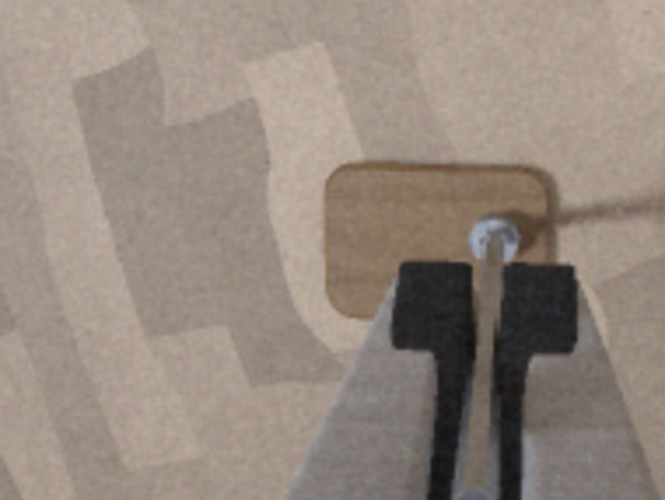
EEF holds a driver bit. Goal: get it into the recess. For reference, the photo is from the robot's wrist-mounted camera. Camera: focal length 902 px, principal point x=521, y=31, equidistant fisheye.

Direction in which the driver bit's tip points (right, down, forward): [-0.01, 0.00, 1.00]
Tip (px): x=493, y=239
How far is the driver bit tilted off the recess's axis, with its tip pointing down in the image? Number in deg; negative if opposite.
-0.3
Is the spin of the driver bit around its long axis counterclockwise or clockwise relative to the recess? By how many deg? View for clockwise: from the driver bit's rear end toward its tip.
Hard to tell from this view: probably between 13.0 degrees clockwise and 29.0 degrees counterclockwise. A closer look or another angle would help.
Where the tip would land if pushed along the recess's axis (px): x=493, y=236
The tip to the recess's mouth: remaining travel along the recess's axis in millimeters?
Can't tell exactly when looking along the axis: probably 0 to 4 mm. A side view would settle it.
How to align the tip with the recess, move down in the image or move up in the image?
Down
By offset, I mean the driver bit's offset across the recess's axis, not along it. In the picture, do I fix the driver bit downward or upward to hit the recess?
Fix it downward in the picture.
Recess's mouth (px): x=494, y=242
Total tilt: 0.9 degrees
